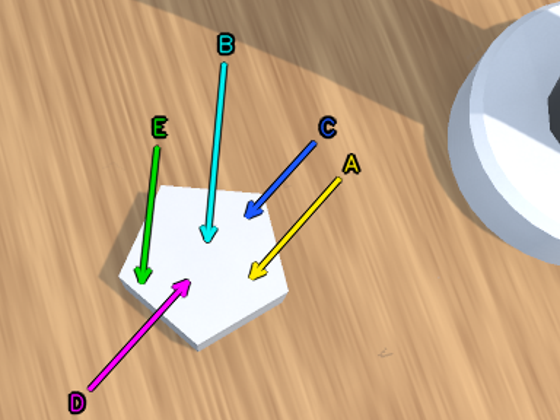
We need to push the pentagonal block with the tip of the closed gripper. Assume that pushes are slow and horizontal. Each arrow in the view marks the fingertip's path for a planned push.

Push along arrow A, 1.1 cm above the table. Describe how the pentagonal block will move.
It slides, and turns clockwise by about 20° (seen from above).
